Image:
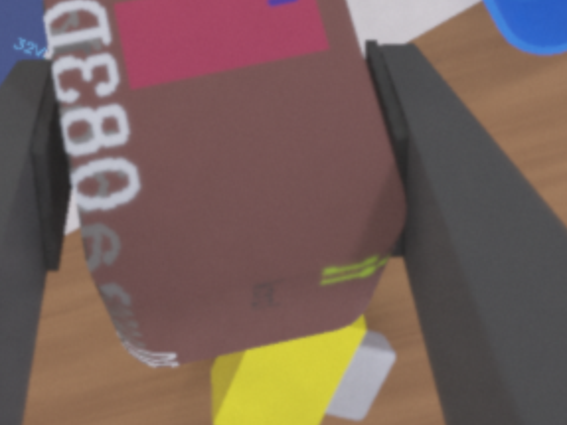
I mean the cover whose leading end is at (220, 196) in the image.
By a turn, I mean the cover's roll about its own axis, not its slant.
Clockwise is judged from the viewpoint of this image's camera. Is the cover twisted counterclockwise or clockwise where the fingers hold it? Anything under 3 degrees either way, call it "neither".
Counterclockwise
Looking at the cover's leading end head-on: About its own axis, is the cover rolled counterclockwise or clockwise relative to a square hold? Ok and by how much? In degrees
9.9 degrees clockwise
